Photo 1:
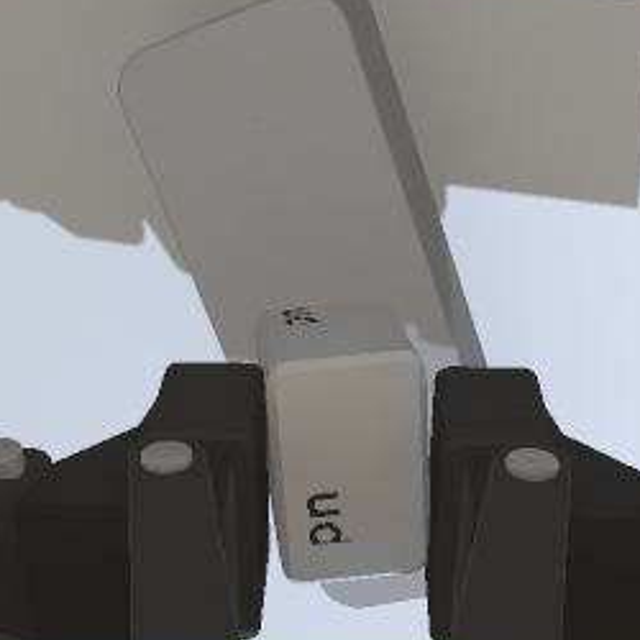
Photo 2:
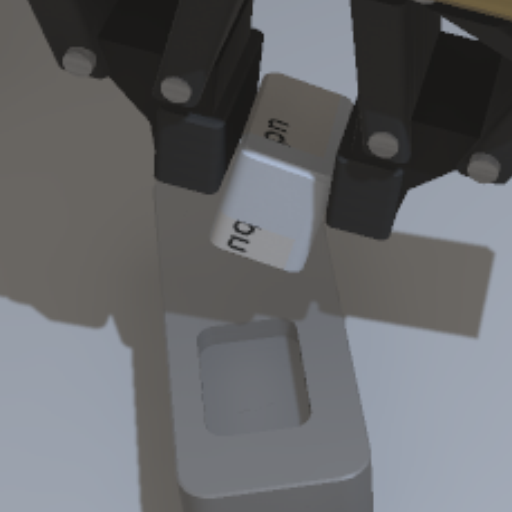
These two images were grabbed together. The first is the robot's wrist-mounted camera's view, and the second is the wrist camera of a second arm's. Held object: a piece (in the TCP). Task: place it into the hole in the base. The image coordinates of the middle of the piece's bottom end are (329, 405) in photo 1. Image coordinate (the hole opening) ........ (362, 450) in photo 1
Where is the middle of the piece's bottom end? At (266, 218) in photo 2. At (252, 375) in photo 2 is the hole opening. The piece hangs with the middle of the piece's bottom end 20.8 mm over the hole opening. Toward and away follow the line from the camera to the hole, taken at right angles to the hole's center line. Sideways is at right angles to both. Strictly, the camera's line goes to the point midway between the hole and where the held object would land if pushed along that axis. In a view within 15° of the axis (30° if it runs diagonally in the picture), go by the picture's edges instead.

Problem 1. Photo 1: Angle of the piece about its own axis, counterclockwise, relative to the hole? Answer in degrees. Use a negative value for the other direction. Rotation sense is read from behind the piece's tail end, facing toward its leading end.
-16.6
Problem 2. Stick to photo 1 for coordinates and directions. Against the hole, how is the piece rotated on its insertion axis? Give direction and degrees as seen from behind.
Clockwise 16.6°
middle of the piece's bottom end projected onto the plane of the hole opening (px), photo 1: (361, 340)
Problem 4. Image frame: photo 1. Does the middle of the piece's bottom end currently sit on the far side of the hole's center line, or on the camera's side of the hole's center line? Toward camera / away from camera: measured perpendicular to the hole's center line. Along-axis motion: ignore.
camera's side
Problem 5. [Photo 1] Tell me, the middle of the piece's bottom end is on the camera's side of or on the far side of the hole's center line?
camera's side
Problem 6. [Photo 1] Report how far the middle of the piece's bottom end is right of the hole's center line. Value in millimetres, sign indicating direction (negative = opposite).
-6.4
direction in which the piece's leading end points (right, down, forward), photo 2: [-0.32, 0.71, 0.63]
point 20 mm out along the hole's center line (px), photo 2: (242, 287)
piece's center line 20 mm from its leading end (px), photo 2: (299, 125)
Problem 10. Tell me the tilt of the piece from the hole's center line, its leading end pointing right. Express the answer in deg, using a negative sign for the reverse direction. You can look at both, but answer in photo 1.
-15.9
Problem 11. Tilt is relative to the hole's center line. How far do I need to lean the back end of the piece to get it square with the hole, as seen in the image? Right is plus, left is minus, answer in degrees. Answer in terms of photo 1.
-15.9°
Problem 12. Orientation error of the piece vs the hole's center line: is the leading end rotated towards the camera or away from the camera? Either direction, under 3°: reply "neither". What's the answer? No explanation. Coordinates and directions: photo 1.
away
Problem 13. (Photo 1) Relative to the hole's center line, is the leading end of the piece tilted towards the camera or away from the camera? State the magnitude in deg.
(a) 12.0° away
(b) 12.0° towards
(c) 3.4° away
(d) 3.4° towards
a
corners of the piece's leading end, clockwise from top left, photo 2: (239, 166), (317, 193), (295, 274), (211, 246)
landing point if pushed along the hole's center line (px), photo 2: (275, 308)
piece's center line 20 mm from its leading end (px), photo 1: (352, 472)
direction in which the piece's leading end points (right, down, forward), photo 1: [-0.10, -0.39, 0.92]
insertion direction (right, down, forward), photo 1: [0.23, -0.46, 0.86]
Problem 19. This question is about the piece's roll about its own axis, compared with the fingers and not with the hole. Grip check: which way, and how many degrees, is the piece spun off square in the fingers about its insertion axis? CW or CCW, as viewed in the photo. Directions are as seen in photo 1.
CCW 4.1°
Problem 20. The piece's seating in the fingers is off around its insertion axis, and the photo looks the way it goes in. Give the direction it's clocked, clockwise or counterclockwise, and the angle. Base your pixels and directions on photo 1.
counterclockwise, 4.1°
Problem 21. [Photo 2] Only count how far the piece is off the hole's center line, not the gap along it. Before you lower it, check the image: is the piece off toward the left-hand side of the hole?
No
